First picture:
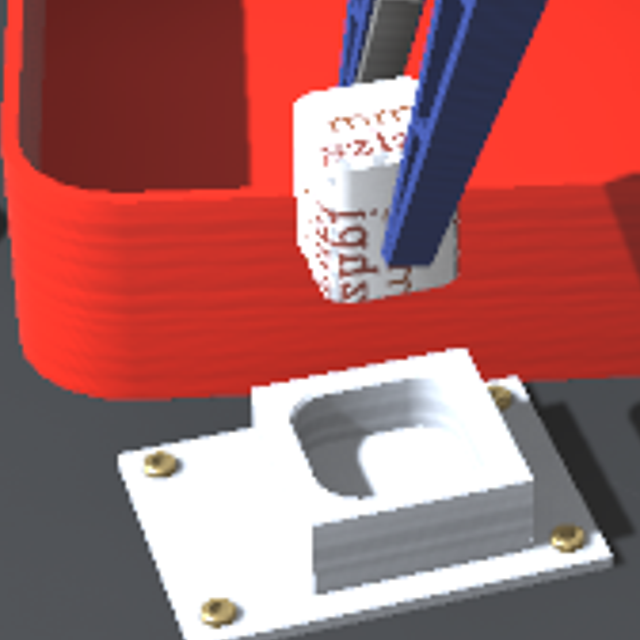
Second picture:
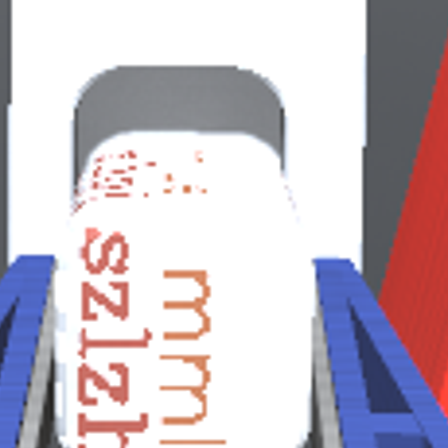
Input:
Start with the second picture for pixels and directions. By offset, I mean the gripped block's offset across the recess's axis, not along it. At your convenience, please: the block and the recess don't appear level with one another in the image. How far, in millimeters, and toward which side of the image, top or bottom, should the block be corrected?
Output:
Toward the bottom, 1.3 mm
